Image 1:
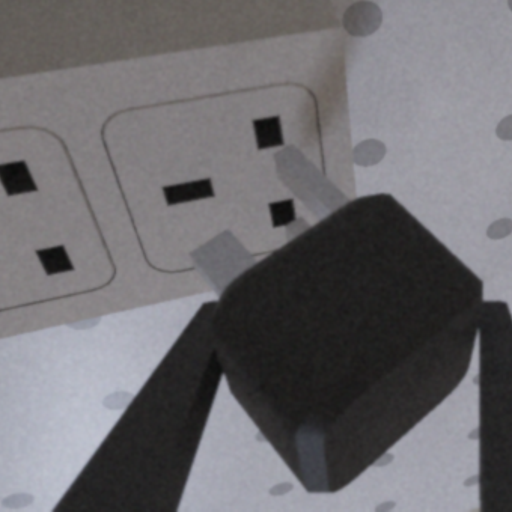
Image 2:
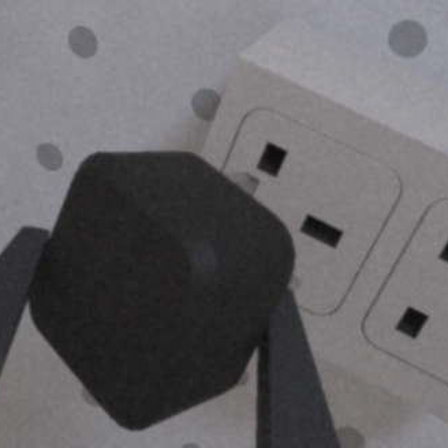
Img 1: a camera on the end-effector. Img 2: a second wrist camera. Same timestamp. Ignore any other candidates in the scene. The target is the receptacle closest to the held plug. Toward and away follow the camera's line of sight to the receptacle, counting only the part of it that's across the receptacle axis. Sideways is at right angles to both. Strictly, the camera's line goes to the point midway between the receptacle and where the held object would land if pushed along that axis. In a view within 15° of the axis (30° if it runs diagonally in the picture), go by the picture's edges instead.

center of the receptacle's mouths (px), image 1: [227, 184]
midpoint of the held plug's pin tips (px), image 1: [245, 223]
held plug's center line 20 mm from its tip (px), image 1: [312, 296]
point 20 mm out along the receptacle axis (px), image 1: [238, 257]
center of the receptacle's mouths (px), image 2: [291, 216]
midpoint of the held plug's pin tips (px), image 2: [260, 256]
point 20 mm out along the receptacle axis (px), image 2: [268, 260]
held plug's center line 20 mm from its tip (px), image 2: [198, 269]
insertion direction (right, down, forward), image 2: [0.30, -0.33, 0.89]
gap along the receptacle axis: 15.1 mm
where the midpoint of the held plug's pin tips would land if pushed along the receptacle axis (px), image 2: [278, 223]
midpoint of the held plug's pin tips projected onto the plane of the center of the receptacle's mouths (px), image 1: [236, 169]
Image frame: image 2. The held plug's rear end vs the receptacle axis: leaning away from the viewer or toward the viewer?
toward
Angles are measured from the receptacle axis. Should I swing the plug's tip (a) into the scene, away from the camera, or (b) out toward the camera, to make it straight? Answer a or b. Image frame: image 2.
b
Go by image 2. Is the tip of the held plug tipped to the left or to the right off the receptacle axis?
right
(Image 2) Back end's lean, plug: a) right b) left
b
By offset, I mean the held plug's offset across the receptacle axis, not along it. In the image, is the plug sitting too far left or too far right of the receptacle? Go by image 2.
Left
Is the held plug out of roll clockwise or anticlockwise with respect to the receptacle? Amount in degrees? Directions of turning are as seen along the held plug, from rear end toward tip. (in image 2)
2° anticlockwise
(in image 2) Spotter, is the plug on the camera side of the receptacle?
No
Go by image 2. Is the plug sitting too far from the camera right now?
Yes
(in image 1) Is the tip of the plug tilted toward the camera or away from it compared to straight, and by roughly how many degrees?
Toward the camera, 9°
